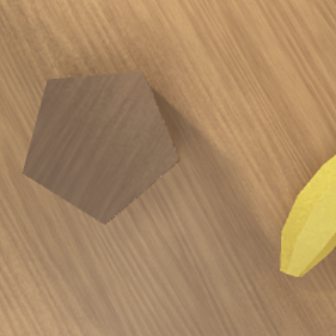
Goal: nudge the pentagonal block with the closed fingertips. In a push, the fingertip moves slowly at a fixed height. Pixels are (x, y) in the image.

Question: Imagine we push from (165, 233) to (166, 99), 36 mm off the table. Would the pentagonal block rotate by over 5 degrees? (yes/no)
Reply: yes
